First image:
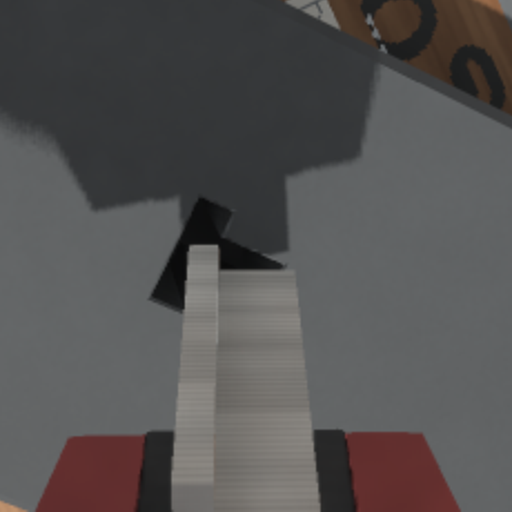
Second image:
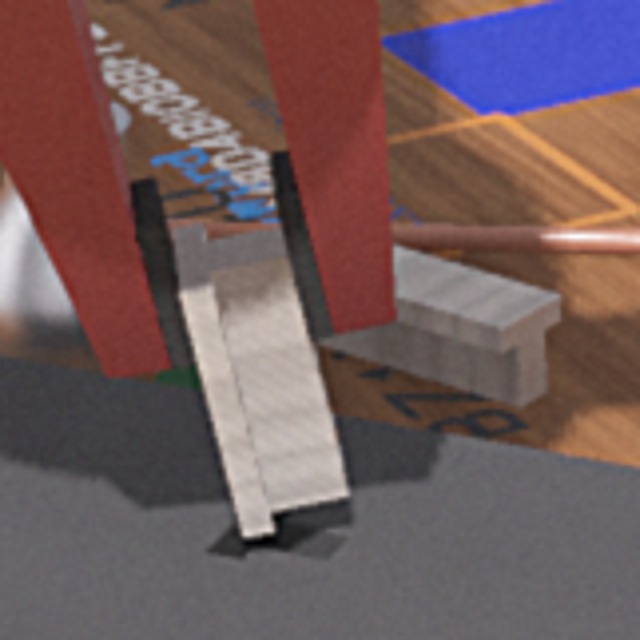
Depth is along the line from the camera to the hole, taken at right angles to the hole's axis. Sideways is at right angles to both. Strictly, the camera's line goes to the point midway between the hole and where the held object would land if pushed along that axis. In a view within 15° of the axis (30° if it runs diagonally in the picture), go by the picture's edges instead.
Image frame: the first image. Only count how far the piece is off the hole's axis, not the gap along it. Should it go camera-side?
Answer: Yes.

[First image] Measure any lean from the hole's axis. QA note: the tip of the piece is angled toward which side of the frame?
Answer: Right

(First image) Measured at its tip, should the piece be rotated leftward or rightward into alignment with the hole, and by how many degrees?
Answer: Leftward, 15°

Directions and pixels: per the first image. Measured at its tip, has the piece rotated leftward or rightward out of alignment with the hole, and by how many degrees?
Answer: Rightward, 15°

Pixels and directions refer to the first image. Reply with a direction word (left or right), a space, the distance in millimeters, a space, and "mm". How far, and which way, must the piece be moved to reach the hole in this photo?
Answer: left 0.6 mm

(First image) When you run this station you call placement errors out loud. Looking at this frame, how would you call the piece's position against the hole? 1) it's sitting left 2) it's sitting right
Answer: 2

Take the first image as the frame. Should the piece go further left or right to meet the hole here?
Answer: left

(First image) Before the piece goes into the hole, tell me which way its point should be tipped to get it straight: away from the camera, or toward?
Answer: Away

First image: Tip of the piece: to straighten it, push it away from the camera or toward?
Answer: Away

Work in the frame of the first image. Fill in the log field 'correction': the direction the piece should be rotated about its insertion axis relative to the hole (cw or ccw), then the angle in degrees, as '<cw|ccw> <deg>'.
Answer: cw 29

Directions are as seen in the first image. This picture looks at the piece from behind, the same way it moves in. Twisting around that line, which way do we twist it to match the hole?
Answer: Clockwise.
